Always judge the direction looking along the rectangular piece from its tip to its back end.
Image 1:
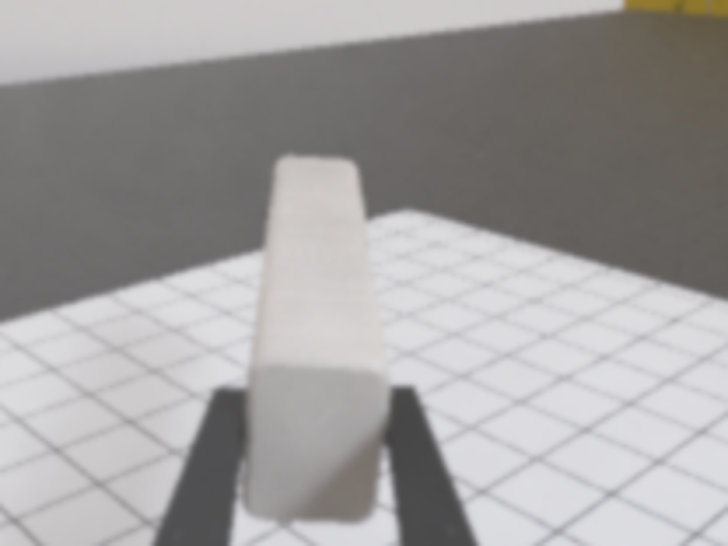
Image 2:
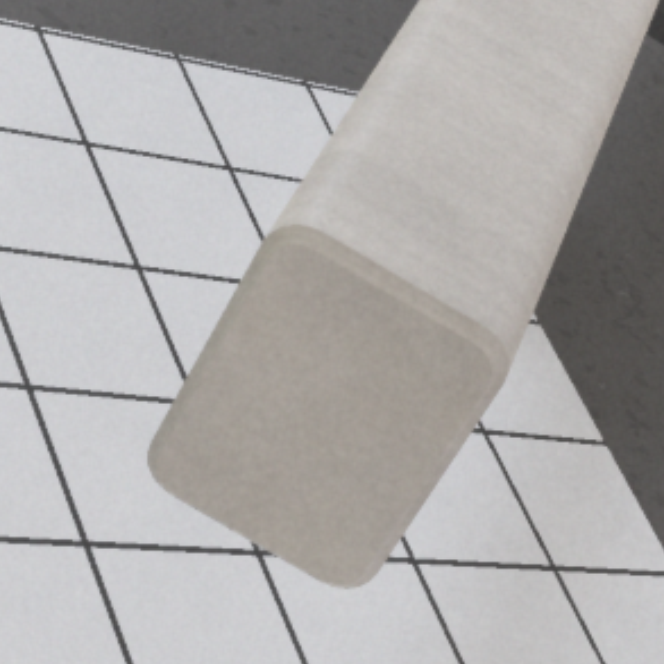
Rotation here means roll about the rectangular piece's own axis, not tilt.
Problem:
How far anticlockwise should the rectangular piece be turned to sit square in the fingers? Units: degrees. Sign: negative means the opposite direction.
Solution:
-4
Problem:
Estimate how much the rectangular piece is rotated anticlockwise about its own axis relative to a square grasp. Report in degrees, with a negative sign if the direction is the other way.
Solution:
4
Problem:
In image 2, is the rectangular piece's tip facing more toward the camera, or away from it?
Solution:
Toward
